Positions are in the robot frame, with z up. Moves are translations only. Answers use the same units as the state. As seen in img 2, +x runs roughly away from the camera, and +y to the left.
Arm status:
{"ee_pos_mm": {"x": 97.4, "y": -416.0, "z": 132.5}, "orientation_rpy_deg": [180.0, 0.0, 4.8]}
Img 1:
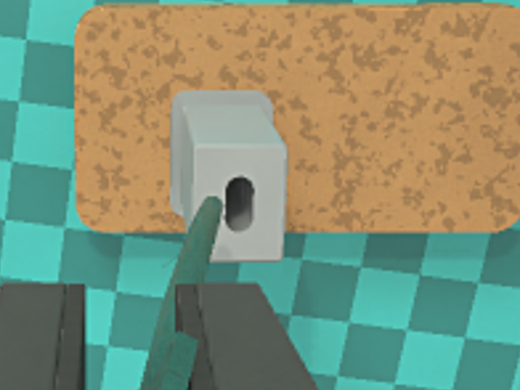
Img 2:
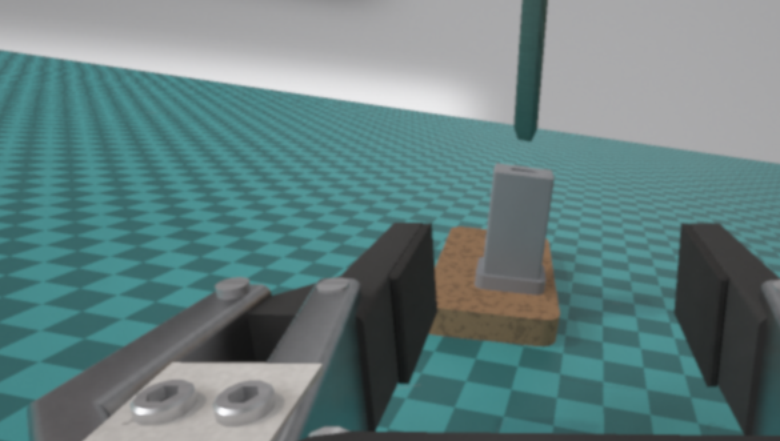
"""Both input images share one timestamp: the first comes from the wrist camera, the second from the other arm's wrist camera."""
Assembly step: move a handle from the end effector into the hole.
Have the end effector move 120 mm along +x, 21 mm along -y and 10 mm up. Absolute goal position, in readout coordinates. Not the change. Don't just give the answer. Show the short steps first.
Now at {"x": 97.4, "y": -416.0, "z": 132.5}
Move by {"x": 120.0, "y": -21.0, "z": 10.0}
x: 97.4 + 120.0 = 217.4
y: -416.0 - 21.0 = -437.0
z: 132.5 + 10.0 = 142.5
Answer: {"x": 217.4, "y": -437.0, "z": 142.5}

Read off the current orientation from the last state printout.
[180.0, 0.0, 4.8]
